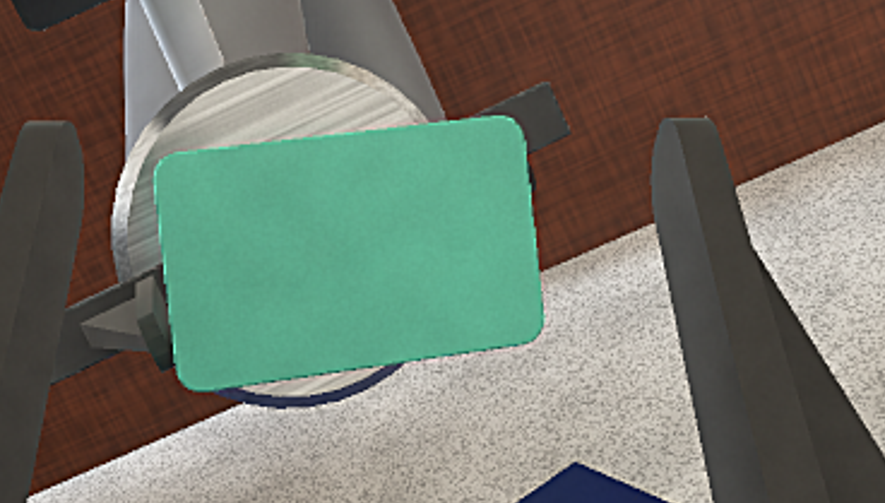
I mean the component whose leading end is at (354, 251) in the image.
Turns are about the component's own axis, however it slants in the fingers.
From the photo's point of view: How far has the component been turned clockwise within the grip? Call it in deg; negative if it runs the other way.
18

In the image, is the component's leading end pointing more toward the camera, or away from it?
toward
